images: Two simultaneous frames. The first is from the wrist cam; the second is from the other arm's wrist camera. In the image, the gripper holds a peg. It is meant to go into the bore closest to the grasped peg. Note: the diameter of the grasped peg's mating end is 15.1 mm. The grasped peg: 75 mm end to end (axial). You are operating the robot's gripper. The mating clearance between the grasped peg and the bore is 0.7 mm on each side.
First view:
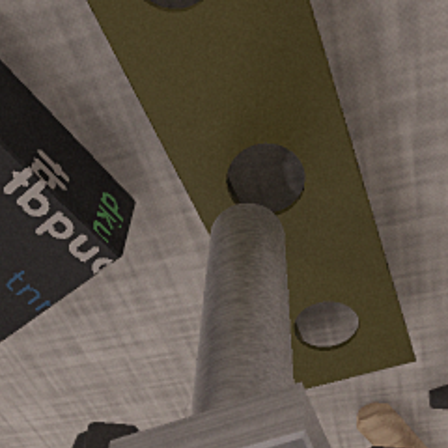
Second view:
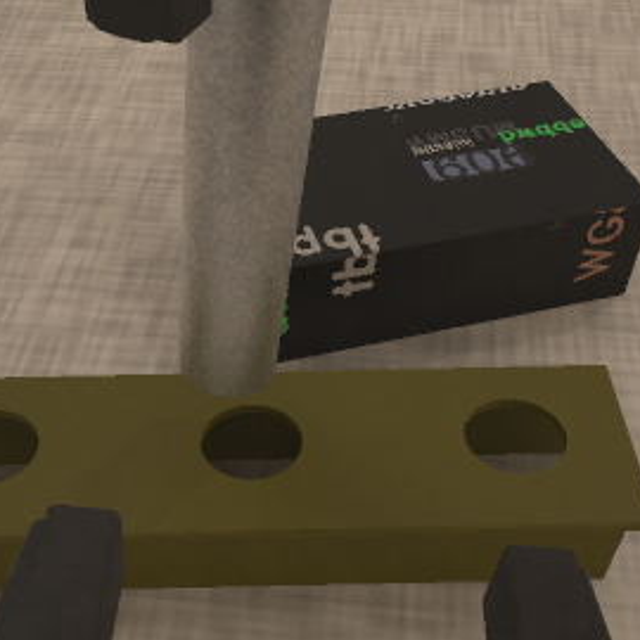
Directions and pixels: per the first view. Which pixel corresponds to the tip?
(247, 239)

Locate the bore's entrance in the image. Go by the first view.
(265, 181)

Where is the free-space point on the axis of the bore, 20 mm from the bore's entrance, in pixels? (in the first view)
(263, 238)

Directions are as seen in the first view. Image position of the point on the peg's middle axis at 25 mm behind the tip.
(245, 307)

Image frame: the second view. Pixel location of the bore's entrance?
(251, 441)

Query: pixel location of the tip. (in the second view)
(227, 360)

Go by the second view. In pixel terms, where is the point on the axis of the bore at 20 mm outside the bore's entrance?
(247, 346)

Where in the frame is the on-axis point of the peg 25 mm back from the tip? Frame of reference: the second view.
(238, 227)

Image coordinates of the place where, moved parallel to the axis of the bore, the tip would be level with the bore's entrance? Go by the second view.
(230, 419)

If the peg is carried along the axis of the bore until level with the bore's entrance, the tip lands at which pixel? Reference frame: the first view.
(249, 203)

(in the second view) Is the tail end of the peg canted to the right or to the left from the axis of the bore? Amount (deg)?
6.2° right

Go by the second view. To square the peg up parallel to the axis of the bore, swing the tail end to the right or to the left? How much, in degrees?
6.2° left

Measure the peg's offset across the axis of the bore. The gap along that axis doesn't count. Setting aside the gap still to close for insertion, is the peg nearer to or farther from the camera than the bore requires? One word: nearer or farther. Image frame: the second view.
farther

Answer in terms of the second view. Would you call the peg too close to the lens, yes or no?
No

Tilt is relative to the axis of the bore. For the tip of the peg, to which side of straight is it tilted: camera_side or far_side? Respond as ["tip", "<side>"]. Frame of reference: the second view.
["tip", "far_side"]

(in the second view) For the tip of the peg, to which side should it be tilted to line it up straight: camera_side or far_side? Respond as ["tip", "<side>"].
["tip", "camera_side"]

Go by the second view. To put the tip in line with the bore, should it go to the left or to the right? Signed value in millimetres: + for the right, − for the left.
3

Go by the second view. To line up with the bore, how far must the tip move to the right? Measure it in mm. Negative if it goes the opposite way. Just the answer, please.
3

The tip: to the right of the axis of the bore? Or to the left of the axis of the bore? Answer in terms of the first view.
left

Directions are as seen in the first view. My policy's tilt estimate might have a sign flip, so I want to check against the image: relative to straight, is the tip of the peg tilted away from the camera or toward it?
The tip is tilted away from the camera.

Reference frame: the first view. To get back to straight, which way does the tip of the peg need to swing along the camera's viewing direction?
Toward the camera
